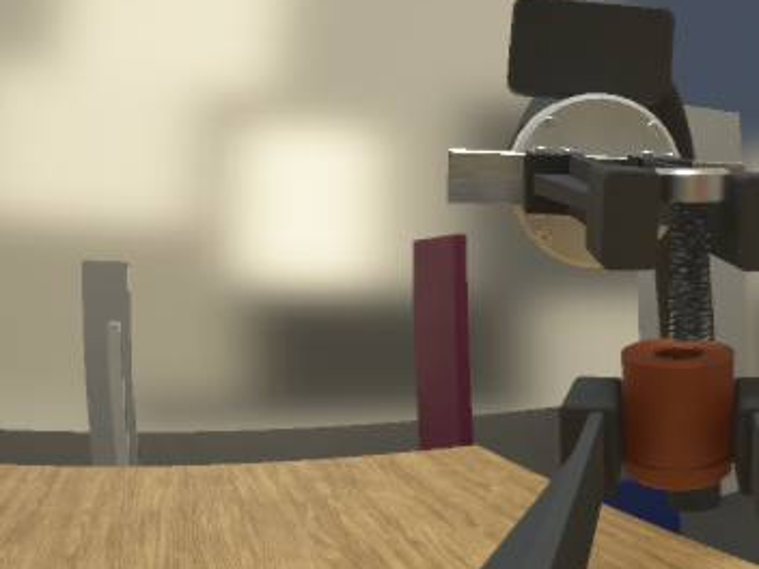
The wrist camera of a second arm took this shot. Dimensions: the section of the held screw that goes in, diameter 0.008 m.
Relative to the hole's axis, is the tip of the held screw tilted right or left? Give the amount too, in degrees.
0°

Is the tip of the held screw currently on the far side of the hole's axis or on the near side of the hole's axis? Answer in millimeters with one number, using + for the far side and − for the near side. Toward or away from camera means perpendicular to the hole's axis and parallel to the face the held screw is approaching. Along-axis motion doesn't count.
0.5

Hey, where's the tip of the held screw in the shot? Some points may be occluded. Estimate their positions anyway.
(690, 338)

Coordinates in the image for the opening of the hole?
(678, 351)

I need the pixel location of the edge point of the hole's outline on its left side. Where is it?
(653, 351)

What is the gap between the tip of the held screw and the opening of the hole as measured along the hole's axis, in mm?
2.6

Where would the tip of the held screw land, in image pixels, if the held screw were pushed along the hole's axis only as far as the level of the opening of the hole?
(690, 351)
